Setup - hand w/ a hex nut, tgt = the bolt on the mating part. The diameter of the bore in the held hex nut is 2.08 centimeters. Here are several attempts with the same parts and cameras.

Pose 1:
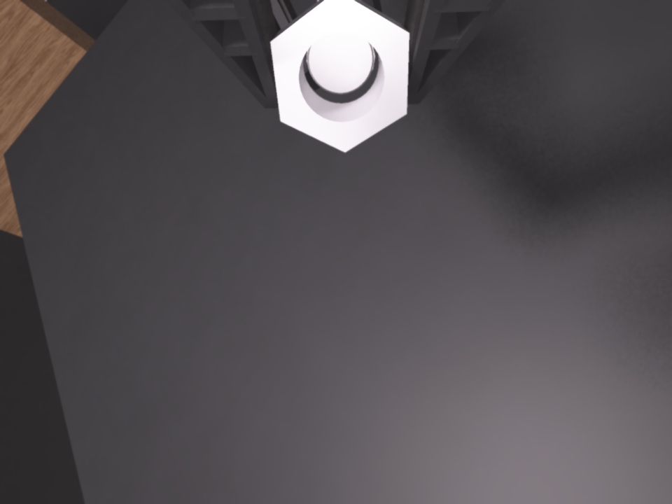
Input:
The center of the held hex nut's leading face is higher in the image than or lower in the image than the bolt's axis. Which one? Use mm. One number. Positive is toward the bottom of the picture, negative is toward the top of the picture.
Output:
0
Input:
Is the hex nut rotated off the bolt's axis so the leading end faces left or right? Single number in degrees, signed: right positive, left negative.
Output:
0
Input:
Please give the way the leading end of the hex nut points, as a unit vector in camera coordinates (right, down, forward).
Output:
[0.00, -0.56, 0.83]

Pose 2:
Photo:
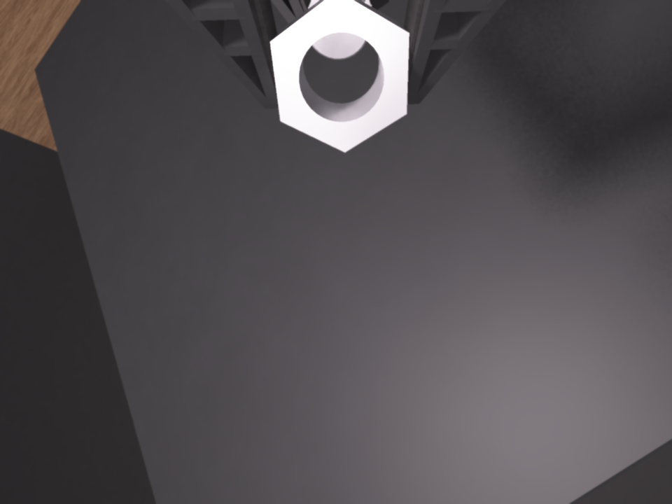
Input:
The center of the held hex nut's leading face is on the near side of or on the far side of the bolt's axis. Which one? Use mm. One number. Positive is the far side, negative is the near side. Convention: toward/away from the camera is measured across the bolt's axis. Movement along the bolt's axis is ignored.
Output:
4
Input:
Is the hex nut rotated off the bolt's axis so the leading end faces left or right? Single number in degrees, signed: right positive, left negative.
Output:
-2
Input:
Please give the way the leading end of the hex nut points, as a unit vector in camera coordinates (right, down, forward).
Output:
[0.00, -0.56, 0.83]

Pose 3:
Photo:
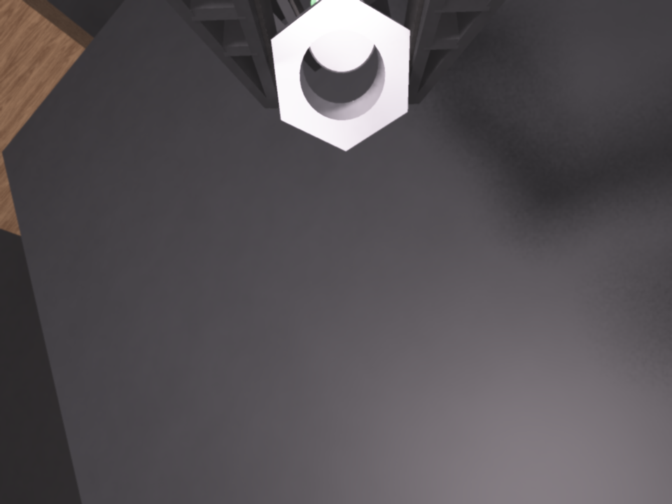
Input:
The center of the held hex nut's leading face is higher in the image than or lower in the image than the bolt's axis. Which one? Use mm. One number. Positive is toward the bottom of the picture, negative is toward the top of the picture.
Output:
7
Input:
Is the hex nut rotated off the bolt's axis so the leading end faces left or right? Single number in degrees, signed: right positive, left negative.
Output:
-1
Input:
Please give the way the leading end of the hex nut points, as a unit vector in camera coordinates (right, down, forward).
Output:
[-0.02, -0.54, 0.84]

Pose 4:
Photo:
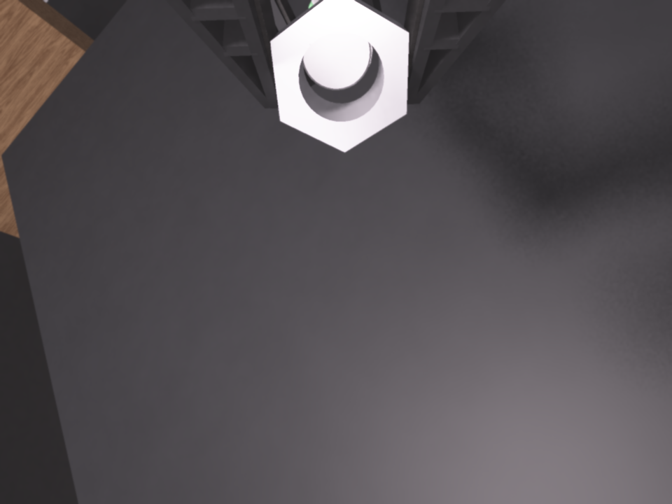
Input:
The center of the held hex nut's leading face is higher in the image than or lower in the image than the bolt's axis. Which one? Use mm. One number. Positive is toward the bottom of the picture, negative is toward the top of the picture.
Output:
3
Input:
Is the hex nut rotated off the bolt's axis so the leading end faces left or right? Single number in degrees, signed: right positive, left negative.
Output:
0
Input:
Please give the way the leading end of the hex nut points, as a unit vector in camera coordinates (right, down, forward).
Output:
[0.01, -0.56, 0.83]

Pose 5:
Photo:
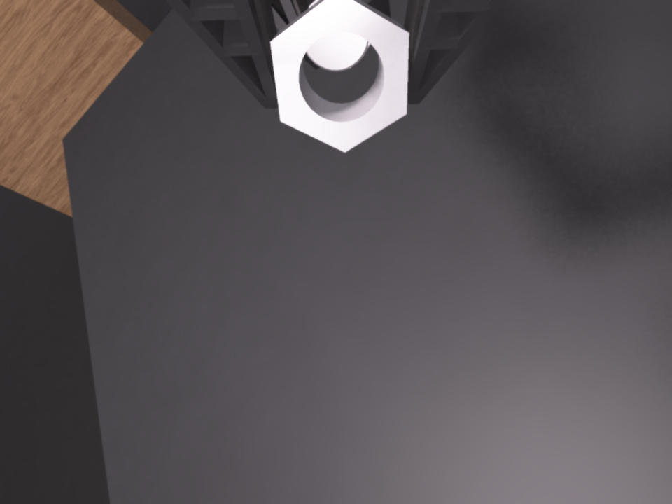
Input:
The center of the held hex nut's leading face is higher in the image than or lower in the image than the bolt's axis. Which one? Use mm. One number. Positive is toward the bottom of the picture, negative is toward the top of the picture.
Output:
7
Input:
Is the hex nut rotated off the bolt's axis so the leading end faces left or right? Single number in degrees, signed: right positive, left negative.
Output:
-6
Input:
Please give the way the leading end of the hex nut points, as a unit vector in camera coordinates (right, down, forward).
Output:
[0.00, -0.56, 0.83]

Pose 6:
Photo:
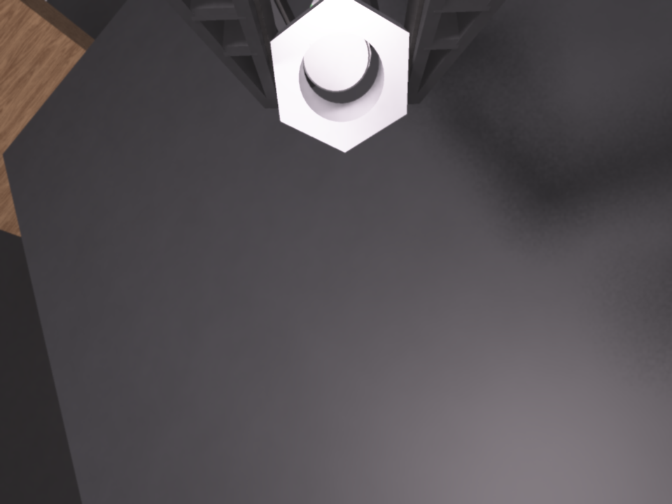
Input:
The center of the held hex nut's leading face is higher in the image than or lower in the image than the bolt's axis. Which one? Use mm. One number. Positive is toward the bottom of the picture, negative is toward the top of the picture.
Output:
1
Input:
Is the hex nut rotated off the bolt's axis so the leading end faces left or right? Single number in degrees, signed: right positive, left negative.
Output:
0
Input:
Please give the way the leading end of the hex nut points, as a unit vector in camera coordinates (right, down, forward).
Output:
[0.00, -0.56, 0.83]

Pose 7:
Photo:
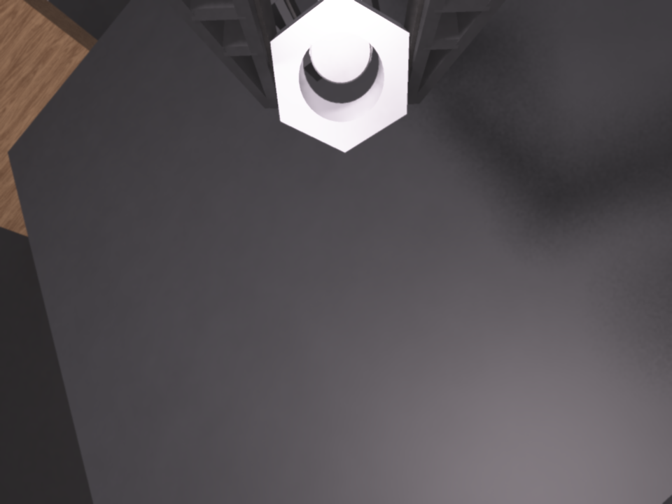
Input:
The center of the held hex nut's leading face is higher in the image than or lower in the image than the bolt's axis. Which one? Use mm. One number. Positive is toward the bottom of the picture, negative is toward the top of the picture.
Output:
0
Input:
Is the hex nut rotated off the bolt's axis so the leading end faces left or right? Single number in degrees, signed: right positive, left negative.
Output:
0
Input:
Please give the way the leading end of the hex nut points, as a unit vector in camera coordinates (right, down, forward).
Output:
[0.00, -0.56, 0.83]

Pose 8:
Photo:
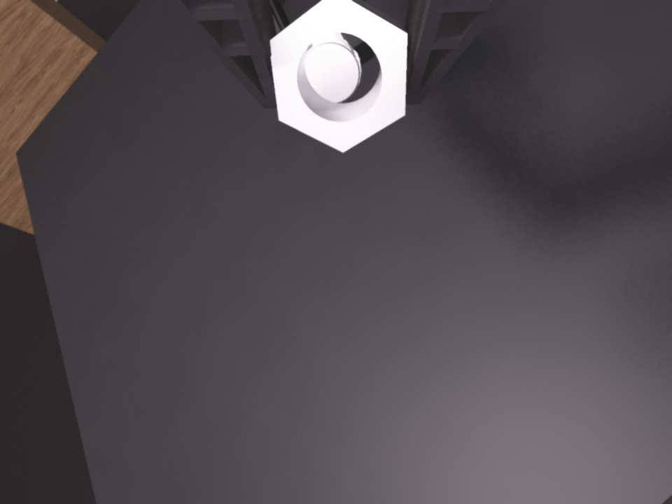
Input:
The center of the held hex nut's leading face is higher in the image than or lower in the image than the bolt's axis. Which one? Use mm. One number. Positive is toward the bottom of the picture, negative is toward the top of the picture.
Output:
-7
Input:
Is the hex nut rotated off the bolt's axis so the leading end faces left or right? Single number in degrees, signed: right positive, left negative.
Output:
2
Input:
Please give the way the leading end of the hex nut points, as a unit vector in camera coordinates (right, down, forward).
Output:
[0.06, -0.56, 0.83]
